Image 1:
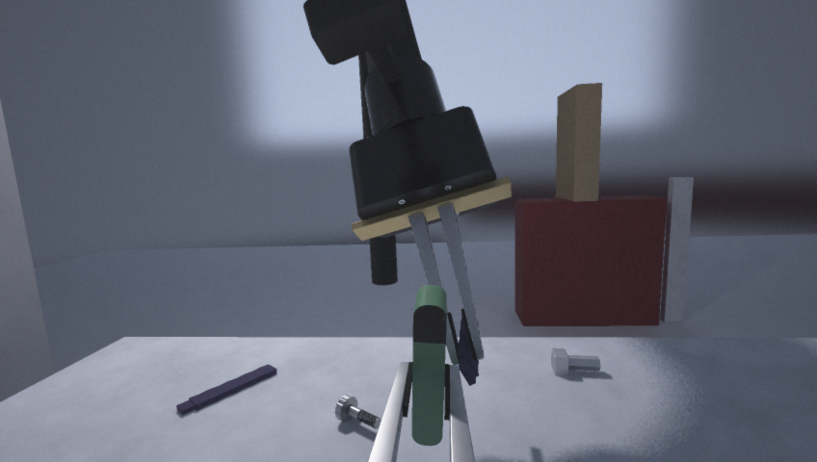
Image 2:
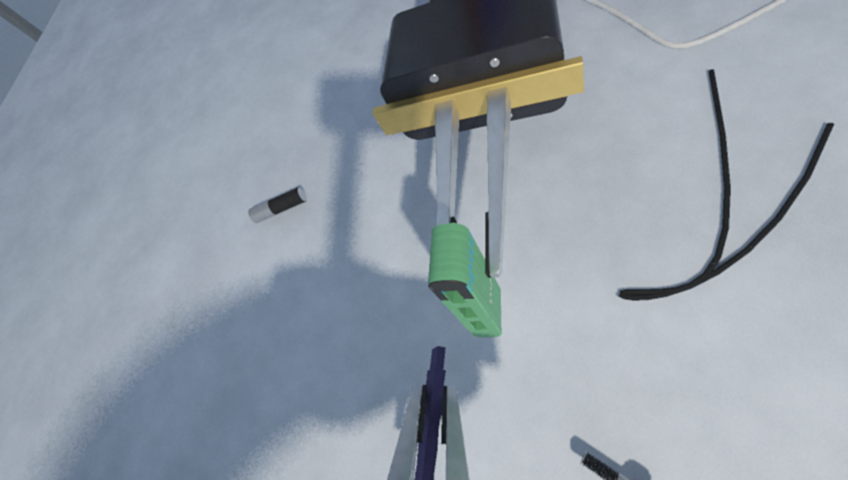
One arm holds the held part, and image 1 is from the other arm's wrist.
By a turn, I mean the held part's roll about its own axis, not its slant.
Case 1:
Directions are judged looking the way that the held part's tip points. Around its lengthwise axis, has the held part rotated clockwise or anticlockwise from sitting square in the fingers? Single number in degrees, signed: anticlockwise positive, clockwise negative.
-14
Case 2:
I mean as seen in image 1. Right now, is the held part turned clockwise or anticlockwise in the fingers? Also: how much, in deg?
anticlockwise, 14 degrees
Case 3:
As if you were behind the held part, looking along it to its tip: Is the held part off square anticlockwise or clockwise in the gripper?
clockwise
